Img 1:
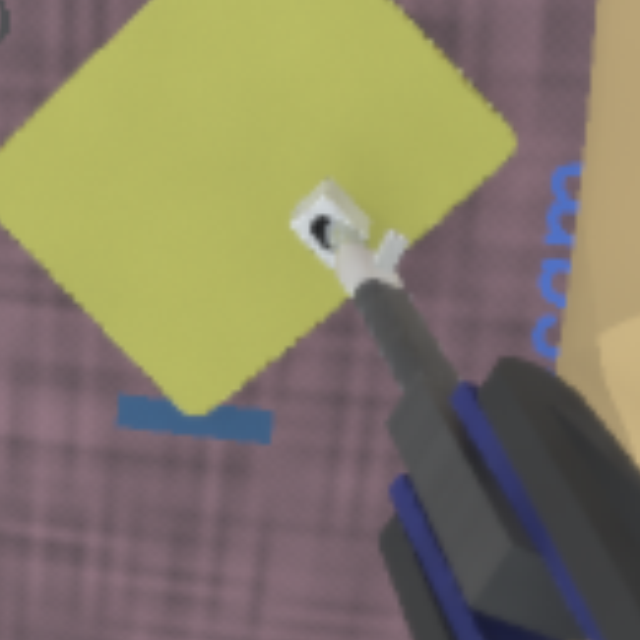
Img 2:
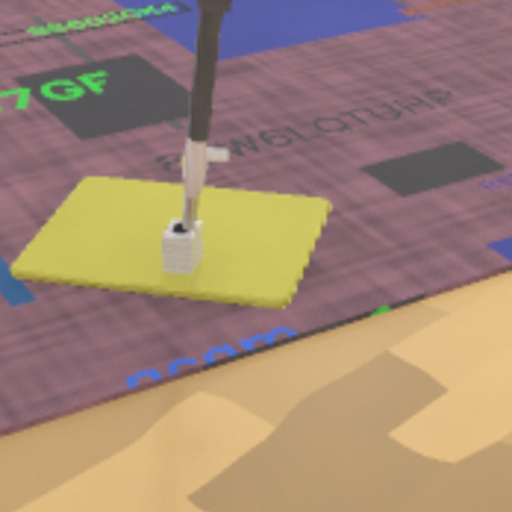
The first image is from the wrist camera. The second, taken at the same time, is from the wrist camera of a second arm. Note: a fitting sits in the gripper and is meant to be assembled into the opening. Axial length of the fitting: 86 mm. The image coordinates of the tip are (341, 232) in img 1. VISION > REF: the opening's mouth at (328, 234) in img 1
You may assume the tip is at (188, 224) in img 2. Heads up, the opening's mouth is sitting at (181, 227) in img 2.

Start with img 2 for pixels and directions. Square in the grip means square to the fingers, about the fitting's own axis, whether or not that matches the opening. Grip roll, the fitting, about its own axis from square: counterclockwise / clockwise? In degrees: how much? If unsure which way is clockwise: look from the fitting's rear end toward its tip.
Hard to tell from this view: somewhere between 10.0° clockwise and 22.0° counterclockwise. A closer look or another angle would help.
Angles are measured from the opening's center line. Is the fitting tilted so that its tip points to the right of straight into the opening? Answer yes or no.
no
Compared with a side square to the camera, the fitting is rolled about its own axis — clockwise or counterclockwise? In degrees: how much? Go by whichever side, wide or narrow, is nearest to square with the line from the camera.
Unclear from this view: probably between 5.0° clockwise and 54.0° counterclockwise. I'd look again from closer, or from another side.
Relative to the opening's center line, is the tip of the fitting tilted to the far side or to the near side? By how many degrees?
far side, 13.0°
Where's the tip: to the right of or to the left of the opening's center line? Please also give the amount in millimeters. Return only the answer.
right, 1.5 mm
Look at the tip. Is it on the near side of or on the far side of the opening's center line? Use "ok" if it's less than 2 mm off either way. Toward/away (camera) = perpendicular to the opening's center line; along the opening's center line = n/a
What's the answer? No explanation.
ok
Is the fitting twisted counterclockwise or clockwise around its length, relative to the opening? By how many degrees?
Hard to tell from this view: probably between 3.0° clockwise and 28.0° counterclockwise. A closer look or another angle would help.
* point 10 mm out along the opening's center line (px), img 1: (323, 260)
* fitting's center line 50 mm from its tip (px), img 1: (439, 399)
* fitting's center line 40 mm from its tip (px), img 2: (205, 61)
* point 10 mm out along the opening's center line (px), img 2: (179, 184)
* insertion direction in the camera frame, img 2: [0.00, 0.87, 0.49]
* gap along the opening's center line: 1.4 mm
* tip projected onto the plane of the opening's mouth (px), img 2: (188, 230)
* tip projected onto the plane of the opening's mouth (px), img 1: (342, 229)
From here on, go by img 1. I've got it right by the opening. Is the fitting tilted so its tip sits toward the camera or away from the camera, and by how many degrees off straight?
Tip away from the camera, 2.0°
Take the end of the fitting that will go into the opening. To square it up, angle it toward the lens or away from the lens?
Toward the lens
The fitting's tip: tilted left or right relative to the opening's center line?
left
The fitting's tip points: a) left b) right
a
